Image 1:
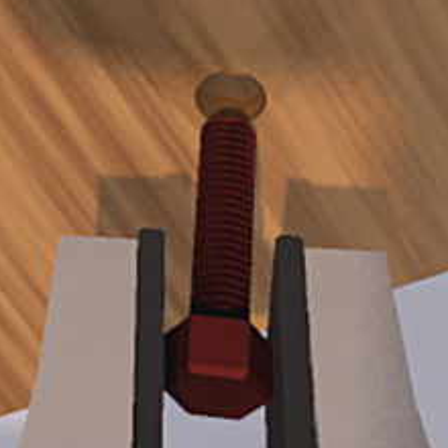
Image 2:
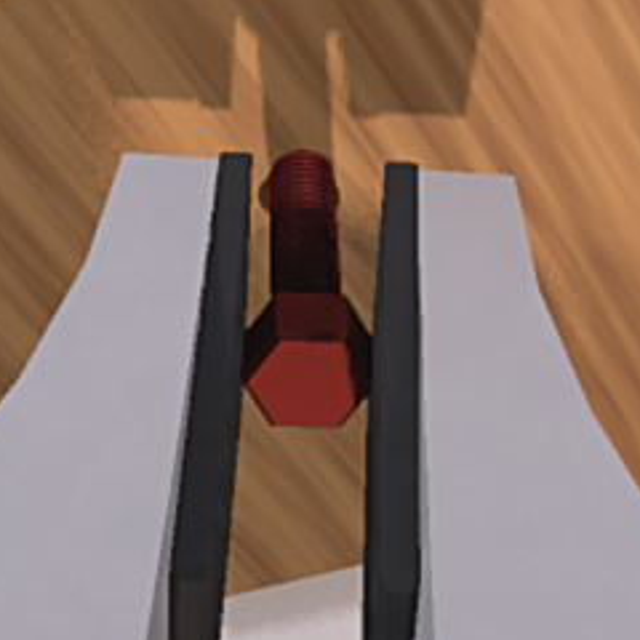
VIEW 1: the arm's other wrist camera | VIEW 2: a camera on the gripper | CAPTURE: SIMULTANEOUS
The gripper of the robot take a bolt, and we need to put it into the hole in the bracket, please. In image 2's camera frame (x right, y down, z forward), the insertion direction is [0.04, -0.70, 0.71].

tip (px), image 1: [228, 131]
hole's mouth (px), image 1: [230, 98]
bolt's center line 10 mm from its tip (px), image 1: [222, 261]
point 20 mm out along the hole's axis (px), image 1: [240, 324]
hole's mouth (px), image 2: [298, 196]
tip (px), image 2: [301, 176]
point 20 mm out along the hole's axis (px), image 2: [280, 479]
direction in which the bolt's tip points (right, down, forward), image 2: [-0.03, -0.51, 0.86]
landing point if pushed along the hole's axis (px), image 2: [302, 168]
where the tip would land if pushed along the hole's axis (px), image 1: [228, 125]
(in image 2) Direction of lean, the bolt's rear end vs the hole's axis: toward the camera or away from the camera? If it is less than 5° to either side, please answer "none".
toward
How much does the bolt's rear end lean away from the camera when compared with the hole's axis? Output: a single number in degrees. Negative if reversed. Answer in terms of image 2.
-14
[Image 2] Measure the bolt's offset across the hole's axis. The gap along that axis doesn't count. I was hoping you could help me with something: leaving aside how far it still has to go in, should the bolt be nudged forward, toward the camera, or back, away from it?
back
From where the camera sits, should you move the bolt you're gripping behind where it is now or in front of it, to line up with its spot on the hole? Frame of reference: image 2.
Behind
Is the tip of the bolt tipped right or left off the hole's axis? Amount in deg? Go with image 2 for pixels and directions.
3° left
